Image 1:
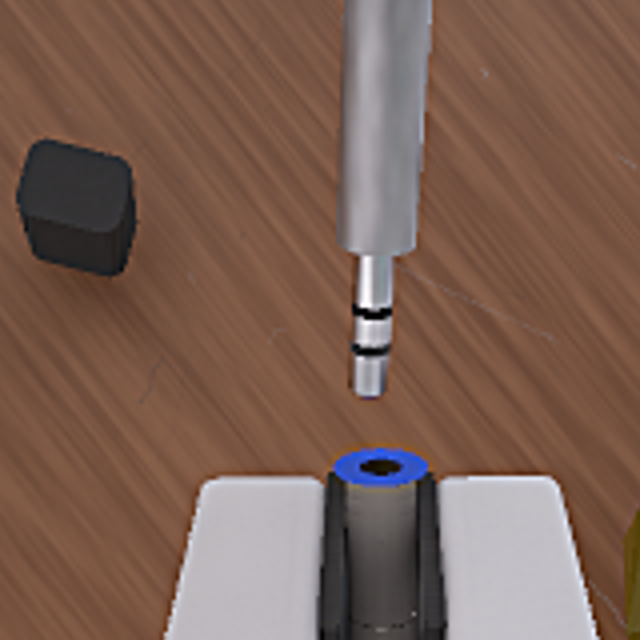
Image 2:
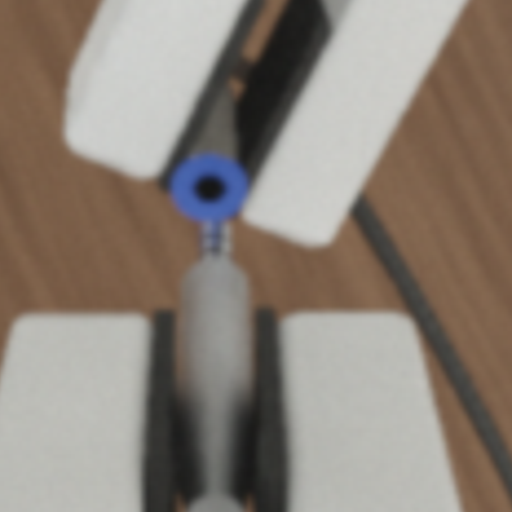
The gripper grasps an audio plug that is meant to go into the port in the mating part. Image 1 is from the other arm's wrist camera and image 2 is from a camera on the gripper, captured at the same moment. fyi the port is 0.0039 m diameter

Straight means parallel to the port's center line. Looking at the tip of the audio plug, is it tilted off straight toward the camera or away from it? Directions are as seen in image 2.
Away
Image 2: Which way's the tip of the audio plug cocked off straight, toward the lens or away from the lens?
Away
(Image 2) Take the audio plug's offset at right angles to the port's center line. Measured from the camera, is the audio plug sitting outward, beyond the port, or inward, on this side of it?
Outward
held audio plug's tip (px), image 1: (367, 392)
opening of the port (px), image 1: (380, 467)
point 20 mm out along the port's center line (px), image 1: (378, 250)
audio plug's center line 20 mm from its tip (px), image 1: (379, 172)
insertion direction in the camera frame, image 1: [-0.01, 0.90, 0.43]
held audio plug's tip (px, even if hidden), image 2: (214, 231)
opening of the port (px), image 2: (209, 188)
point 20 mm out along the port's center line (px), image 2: (212, 284)
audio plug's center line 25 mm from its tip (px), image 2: (215, 341)
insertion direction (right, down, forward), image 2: [-0.07, -0.57, 0.82]
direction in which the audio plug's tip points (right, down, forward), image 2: [-0.06, -0.48, 0.88]
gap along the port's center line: 6.8 mm
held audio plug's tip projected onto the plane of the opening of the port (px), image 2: (213, 200)
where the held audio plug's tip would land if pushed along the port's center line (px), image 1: (368, 462)
